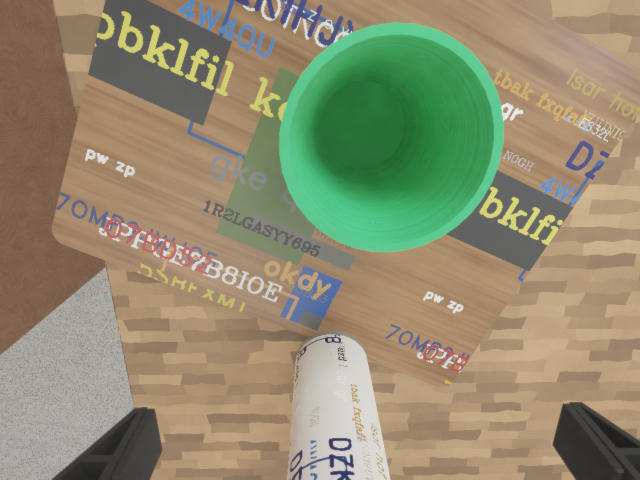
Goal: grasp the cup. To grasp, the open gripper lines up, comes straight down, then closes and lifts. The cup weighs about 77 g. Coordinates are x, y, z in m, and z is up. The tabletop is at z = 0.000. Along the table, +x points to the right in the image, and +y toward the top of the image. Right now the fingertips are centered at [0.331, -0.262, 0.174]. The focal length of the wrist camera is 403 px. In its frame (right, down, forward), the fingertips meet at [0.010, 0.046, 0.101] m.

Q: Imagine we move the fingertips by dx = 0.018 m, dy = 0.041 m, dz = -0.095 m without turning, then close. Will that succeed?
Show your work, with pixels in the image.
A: Open fingertips: [268, 183] and [495, 181]
Their height above the table: 0.078 m
Way in: clear.
The fingers overlap it by 0.023 m from their tips.
Width at the pads: 0.076 m
Once gripped, the pads press on it about 10° from head-on.
Weight: about 77 g
Center of mass: [372, 133], 0.018 m horizontally from the middle of where it's gripped
The pads can hold that.
Answer: Yes.
